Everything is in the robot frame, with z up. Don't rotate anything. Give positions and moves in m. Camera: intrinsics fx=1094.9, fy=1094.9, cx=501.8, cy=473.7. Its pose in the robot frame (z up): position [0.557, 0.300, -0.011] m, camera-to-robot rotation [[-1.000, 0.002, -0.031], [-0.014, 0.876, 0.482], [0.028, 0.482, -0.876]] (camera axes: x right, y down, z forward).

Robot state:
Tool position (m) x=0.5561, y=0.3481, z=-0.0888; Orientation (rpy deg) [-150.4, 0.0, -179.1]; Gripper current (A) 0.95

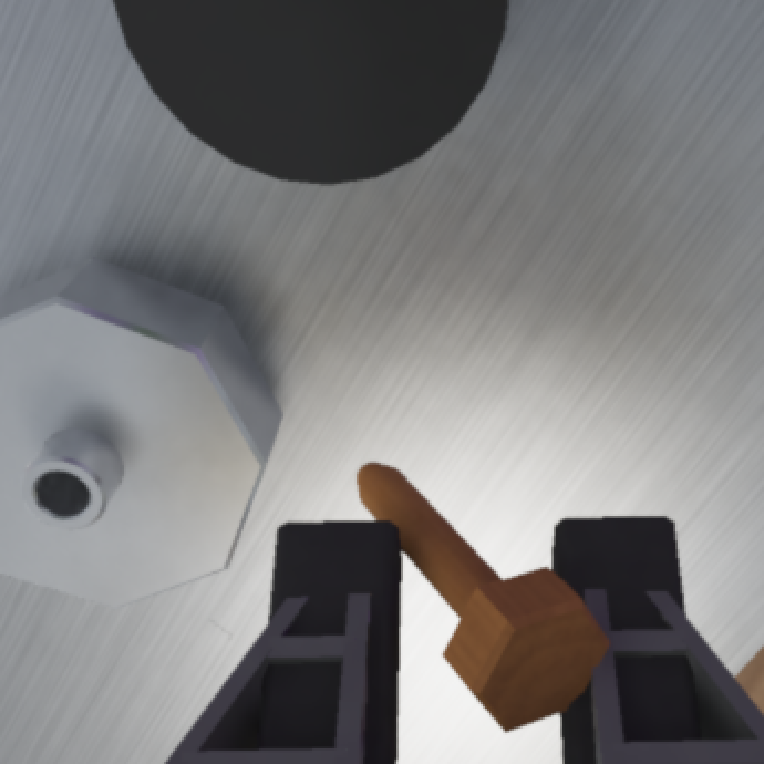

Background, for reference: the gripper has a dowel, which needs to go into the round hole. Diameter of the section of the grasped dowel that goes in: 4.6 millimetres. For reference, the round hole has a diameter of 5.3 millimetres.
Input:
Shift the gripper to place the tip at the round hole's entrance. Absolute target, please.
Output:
x=0.5880, y=0.3548, z=-0.0968
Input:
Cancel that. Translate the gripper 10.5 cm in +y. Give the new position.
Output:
x=0.5561, y=0.4531, z=-0.0888
